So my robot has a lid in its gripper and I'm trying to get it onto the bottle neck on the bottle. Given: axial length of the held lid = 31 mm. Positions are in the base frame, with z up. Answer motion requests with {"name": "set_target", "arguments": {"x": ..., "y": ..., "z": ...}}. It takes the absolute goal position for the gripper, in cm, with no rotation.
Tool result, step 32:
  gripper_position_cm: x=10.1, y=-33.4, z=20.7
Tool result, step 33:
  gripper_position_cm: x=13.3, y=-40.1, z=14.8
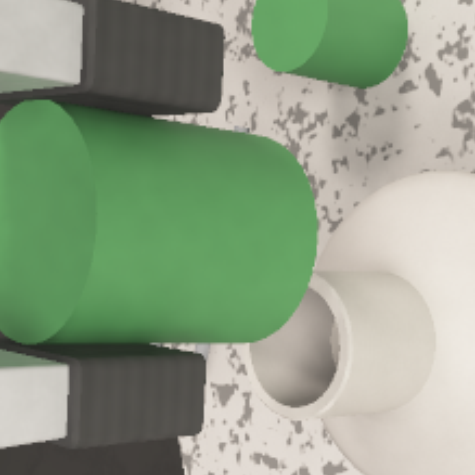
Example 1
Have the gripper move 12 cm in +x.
{"name": "set_target", "arguments": {"x": 25.3, "y": -40.1, "z": 14.8}}
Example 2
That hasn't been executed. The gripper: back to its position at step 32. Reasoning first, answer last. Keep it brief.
Now at x=13.3, y=-40.1, z=14.8
Move by x=-3.2, y=6.7, z=5.9
x: 13.3 - 3.2 = 10.1
y: -40.1 + 6.7 = -33.4
z: 14.8 + 5.9 = 20.7
So: {"name": "set_target", "arguments": {"x": 10.1, "y": -33.4, "z": 20.7}}
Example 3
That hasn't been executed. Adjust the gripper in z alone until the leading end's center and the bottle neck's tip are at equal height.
{"name": "set_target", "arguments": {"x": 13.3, "y": -40.1, "z": 13.2}}
